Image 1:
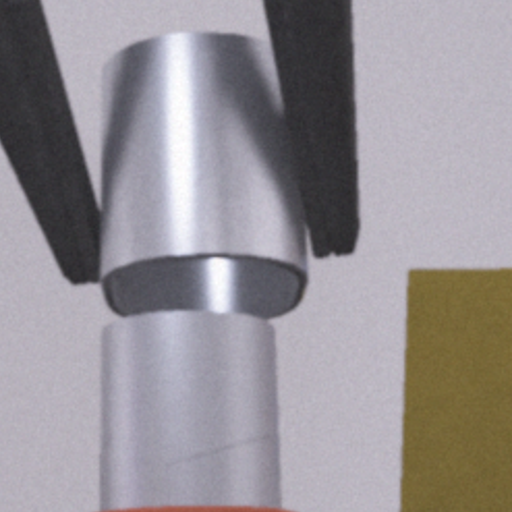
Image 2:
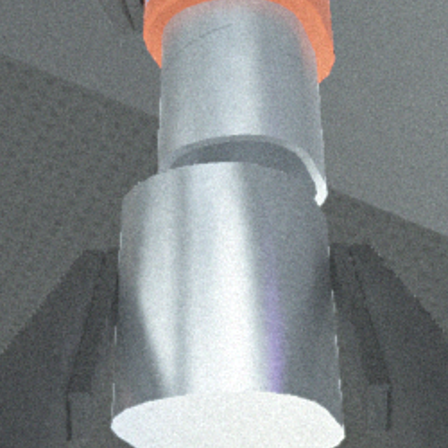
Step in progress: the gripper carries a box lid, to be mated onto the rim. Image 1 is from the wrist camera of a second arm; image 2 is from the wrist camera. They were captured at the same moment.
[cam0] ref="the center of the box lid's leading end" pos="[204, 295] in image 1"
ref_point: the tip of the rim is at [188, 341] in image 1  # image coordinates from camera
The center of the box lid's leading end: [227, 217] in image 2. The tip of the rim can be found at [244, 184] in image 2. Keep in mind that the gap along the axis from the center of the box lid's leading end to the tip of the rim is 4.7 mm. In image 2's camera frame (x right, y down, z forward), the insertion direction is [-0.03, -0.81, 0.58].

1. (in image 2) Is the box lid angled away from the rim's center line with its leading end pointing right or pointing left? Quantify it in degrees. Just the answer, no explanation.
0 degrees

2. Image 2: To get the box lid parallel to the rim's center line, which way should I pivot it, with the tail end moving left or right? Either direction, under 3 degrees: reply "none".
none

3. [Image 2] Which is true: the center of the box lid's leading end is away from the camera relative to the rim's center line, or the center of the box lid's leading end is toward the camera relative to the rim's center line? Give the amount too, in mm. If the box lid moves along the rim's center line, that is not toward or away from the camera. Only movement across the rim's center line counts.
Toward, 1 mm

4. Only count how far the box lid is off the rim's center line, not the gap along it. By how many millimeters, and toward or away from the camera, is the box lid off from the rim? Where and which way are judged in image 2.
1 mm toward the camera.

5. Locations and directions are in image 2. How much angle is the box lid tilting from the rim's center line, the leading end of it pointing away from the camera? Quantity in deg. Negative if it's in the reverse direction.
0

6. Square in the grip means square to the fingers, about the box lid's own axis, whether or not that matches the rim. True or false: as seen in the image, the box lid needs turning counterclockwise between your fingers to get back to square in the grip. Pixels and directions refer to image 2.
False
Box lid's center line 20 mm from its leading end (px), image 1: [200, 126]
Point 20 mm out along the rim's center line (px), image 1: [186, 170]
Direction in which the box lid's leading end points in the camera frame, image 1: [0.02, 0.96, -0.28]
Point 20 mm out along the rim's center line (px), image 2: [248, 347]
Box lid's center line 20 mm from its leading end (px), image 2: [230, 389]
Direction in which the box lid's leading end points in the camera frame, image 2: [-0.04, -0.81, 0.59]
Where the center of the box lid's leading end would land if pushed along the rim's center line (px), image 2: [226, 181]
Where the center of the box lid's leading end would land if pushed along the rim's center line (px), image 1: [205, 337]
